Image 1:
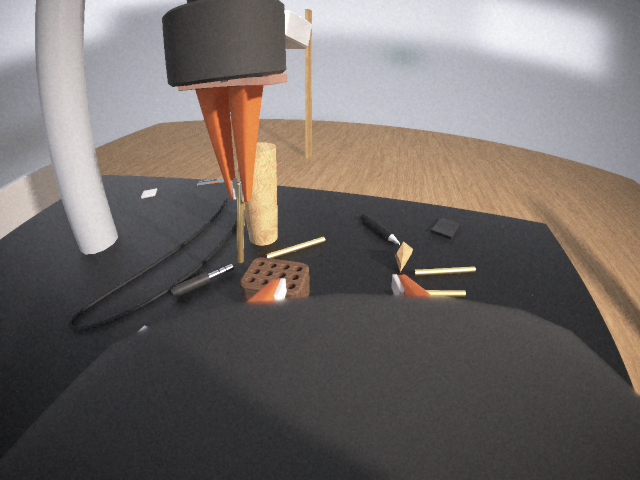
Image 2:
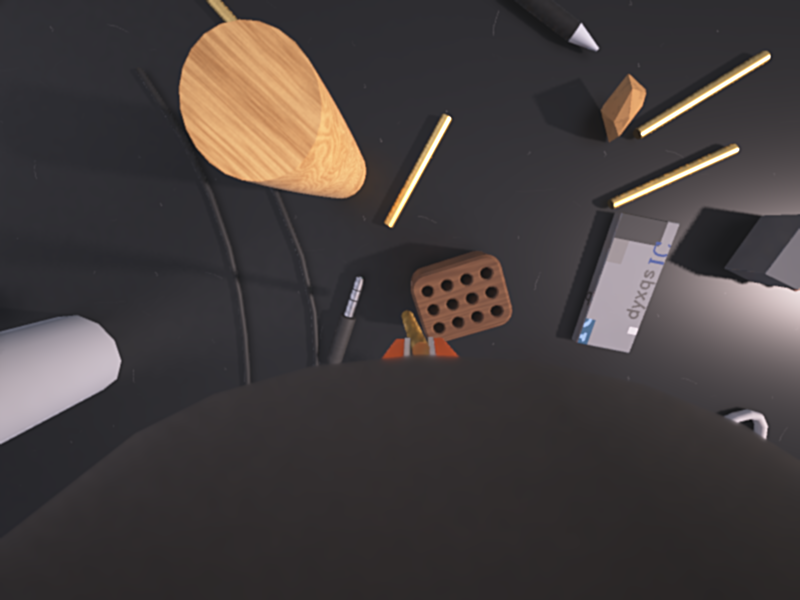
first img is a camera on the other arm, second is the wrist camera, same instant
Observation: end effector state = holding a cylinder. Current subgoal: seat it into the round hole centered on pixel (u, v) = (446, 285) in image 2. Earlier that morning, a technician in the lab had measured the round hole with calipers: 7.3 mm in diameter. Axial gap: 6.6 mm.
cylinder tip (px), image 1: (240, 260)
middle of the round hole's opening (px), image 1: (272, 264)
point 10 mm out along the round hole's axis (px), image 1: (271, 255)
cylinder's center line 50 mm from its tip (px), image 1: (240, 210)
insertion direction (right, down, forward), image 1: [0.00, 0.85, 0.53]
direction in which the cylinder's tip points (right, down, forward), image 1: [-0.14, 0.86, 0.48]
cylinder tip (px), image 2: (407, 315)
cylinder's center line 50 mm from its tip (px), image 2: (415, 335)
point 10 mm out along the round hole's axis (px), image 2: (448, 288)
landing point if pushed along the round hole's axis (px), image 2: (407, 312)
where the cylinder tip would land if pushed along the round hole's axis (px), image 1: (241, 266)

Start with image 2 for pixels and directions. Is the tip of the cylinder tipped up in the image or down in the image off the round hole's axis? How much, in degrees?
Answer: down, 6°

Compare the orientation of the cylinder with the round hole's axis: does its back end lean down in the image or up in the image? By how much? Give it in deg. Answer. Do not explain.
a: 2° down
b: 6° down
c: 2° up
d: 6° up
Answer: d

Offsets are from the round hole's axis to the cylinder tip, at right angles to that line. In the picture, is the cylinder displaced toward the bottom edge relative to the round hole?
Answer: Yes

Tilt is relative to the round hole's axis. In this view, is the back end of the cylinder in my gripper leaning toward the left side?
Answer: No

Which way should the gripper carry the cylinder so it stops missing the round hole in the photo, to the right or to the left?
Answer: It should carry it to the right.

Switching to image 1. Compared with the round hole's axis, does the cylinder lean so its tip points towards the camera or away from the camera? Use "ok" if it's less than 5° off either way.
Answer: ok
